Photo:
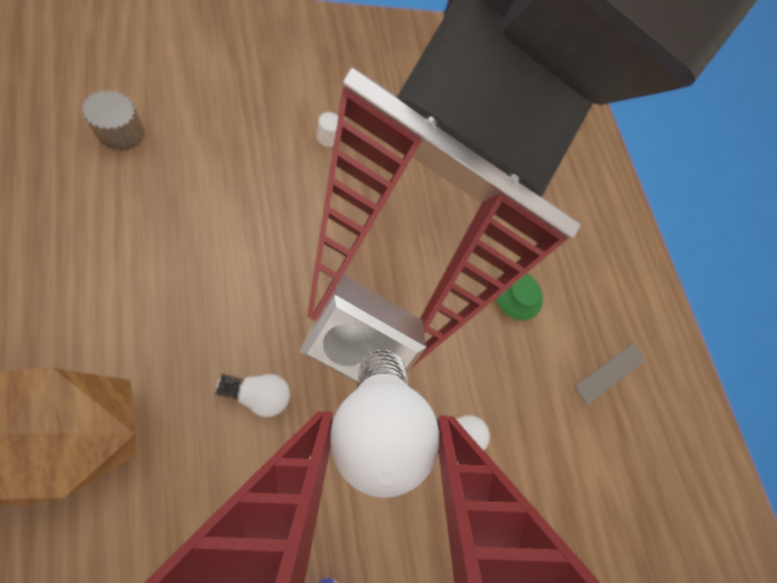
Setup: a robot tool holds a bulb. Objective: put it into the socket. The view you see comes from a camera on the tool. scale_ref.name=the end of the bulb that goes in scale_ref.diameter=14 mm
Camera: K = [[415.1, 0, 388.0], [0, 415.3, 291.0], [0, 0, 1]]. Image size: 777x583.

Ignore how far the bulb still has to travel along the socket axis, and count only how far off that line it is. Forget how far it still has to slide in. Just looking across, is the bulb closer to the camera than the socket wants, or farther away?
farther away

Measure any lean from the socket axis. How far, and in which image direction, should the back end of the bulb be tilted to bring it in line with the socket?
3° to the left

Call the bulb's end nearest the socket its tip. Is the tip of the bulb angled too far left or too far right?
Too far left
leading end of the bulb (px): [382, 369]
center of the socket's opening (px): [346, 345]
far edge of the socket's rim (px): [344, 366]
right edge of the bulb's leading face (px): [404, 372]
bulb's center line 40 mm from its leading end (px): [386, 472]
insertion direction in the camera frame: [0.02, -0.35, 0.94]
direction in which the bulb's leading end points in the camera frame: [-0.03, -0.34, 0.94]
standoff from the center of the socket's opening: 8.6 mm
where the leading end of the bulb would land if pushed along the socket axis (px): [383, 354]
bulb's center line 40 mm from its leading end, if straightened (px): [376, 474]
